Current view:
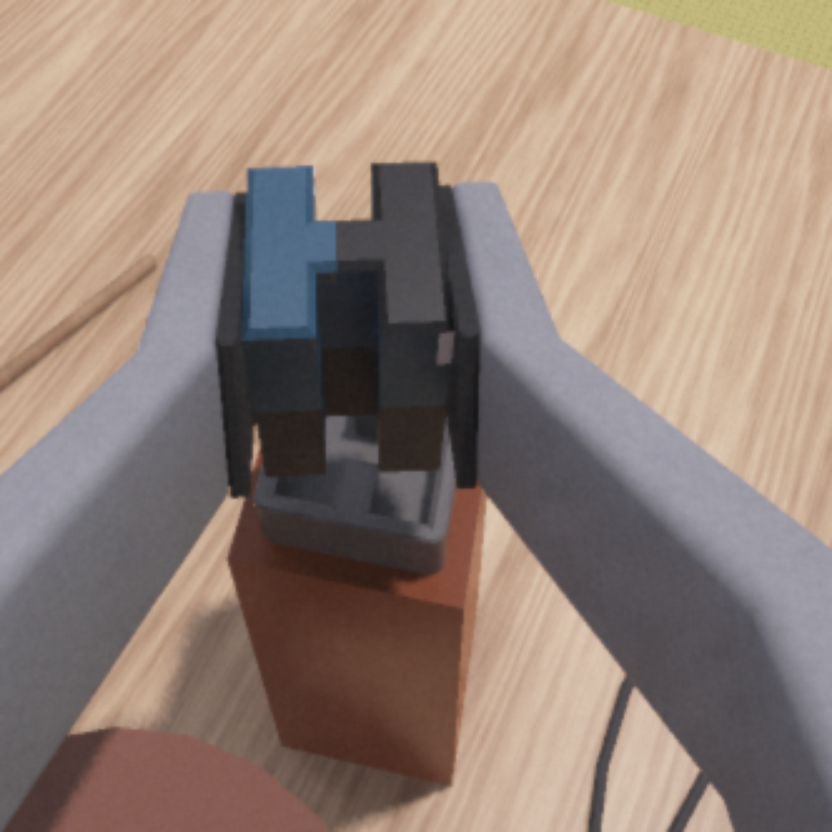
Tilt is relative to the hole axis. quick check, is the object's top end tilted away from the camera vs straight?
no

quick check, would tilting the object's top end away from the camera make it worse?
no

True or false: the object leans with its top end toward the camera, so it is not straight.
True

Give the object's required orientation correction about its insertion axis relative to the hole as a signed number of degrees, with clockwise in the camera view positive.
14°

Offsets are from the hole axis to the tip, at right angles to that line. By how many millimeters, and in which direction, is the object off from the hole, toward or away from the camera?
6.7 mm toward the camera

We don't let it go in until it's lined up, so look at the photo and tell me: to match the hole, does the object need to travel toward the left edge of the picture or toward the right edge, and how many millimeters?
Toward the right edge, 1.7 mm

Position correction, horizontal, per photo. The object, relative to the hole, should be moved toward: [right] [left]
Right

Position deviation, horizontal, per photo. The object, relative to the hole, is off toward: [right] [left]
Left
